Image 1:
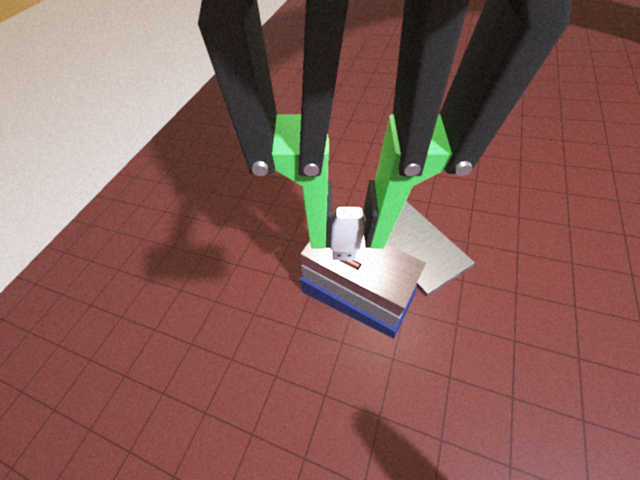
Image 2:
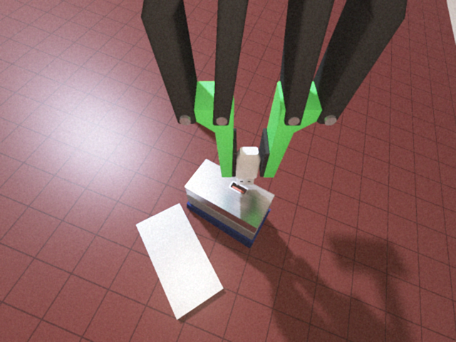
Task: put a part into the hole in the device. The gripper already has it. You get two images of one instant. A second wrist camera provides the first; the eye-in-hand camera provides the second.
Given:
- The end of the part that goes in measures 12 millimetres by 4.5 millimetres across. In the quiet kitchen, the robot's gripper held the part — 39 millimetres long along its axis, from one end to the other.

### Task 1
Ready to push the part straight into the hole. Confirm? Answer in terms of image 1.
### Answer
No. Turn the part 31° clockwise, as seen from its back end. Move the part 3.8 mm to the right and 1.5 mm away from the viewer. Then guide it straight in.
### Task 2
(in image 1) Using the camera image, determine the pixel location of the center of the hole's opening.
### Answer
(350, 262)
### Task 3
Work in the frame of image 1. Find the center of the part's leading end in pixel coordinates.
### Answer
(343, 256)
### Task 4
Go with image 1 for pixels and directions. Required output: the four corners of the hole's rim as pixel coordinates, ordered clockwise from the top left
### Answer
(342, 253), (362, 263), (358, 271), (337, 260)
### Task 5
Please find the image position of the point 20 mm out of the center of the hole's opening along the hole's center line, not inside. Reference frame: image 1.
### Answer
(352, 243)
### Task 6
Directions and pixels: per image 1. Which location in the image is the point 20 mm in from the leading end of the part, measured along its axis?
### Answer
(346, 236)
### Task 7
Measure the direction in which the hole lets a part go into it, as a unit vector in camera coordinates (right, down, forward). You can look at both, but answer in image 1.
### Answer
[0.02, 0.52, 0.85]
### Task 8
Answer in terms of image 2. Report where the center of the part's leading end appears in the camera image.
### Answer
(244, 182)
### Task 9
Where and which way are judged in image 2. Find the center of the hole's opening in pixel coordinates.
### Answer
(238, 188)
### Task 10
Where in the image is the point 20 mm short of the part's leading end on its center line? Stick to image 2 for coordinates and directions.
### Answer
(246, 168)
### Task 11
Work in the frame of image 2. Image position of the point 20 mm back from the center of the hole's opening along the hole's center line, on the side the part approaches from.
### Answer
(240, 175)
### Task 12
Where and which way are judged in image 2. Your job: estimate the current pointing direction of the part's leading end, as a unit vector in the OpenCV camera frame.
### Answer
[0.00, 0.51, 0.86]
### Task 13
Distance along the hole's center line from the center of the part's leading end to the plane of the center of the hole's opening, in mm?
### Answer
7.8 mm
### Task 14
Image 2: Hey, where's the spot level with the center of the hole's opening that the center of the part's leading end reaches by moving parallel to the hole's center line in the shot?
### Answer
(243, 187)
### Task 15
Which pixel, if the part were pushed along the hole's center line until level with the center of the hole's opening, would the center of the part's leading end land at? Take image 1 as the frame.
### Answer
(342, 263)
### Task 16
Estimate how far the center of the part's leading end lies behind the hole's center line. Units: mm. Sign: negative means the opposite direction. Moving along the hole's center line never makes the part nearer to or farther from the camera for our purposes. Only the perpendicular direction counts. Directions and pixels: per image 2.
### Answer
+1.5
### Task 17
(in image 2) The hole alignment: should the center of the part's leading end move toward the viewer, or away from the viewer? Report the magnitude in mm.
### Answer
1.5 mm toward
